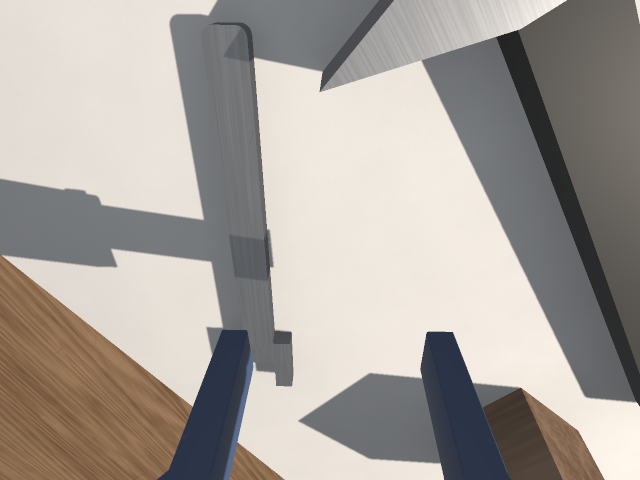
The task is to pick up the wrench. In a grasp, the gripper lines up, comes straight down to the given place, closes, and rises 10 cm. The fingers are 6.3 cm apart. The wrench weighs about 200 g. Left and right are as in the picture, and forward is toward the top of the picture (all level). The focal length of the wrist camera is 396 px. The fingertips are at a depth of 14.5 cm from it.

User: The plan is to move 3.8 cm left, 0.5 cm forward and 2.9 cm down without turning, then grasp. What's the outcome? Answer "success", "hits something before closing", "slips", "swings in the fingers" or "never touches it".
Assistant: never touches it
